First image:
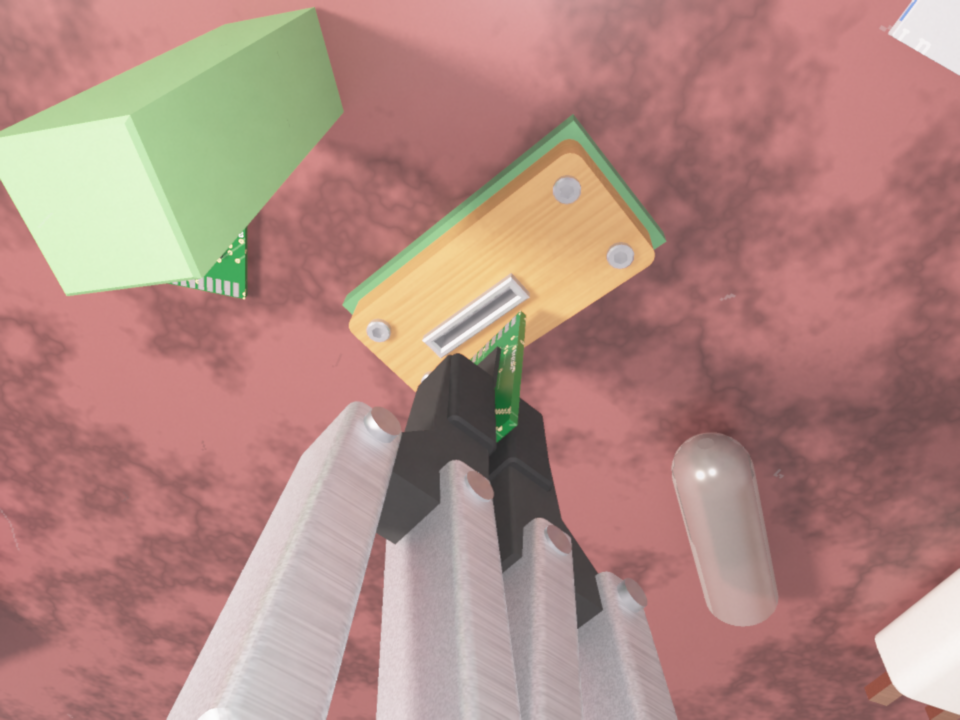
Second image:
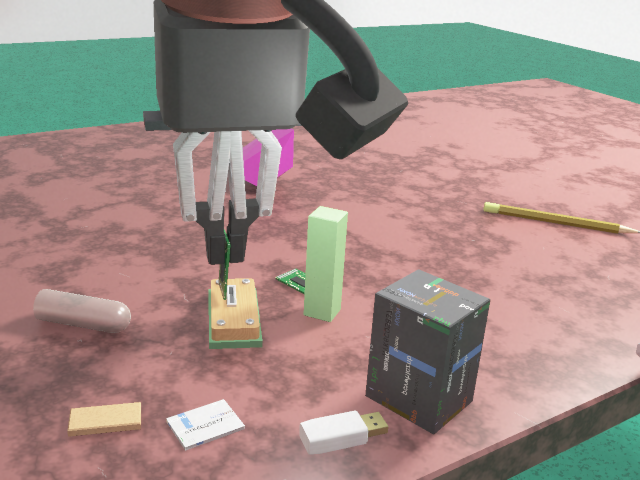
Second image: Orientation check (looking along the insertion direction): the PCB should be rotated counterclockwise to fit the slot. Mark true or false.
False
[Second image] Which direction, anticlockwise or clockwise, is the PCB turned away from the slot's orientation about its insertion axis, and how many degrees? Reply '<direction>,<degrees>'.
anticlockwise,8
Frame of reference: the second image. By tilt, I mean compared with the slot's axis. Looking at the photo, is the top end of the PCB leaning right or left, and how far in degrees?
Right, 4°
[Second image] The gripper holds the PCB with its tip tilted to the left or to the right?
The tip is tilted to the left.
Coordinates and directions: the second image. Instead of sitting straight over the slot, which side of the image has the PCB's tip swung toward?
Left
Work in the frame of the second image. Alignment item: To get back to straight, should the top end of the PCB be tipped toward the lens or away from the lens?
The top end should be tipped 2° away from the lens.
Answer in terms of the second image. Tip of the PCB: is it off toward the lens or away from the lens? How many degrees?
Away from the lens, 2°
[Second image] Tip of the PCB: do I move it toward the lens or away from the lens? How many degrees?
Toward the lens, 2°
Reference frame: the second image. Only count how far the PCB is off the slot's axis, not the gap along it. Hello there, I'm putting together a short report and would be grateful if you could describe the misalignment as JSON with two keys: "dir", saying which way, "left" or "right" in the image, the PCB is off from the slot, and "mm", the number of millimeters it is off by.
{"dir": "left", "mm": 5.6}
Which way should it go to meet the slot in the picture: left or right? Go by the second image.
Right
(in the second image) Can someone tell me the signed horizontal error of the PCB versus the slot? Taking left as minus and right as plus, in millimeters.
-5.6 mm
